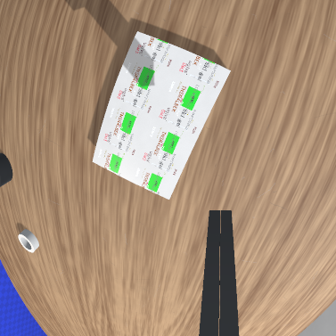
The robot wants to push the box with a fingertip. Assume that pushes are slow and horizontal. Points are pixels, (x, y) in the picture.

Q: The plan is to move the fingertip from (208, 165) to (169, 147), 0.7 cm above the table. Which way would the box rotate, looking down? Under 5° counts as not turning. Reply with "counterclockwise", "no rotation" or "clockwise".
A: clockwise
